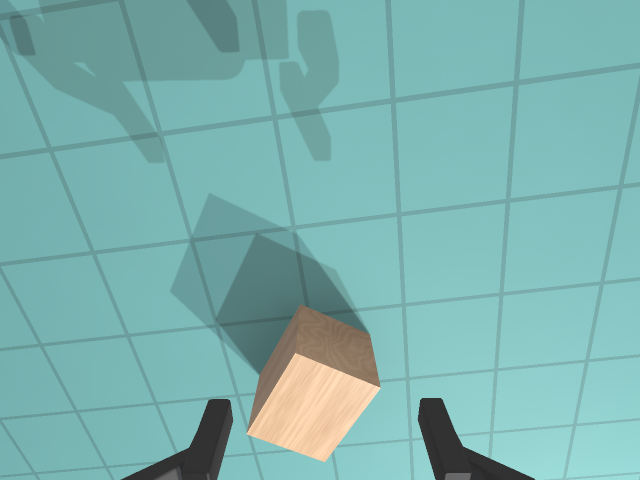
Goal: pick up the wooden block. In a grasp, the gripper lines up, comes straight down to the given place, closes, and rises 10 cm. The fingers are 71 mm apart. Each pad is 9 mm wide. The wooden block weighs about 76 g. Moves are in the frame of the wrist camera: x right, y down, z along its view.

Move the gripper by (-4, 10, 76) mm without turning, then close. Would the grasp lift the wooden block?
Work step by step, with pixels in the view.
Open fingertips: (257, 364) and (375, 363)
Their height above the table: 13 mm
Way in: clear.
The fingers overlap it by 30 mm from their tips.
Width at the pads: 58 mm
Once gripped, the pads press on it about 25° from head-on.
Weight: about 76 g
Center of mass: (312, 380), 5 mm horizontally from the middle of where it's gripped
The pads can hold that.
Answer: Yes
